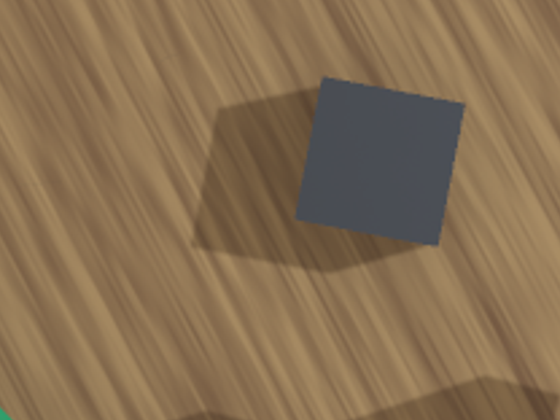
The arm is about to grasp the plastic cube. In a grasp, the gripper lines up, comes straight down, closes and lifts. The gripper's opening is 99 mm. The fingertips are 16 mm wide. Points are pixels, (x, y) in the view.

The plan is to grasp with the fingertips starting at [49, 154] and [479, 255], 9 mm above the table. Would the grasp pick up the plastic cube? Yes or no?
No
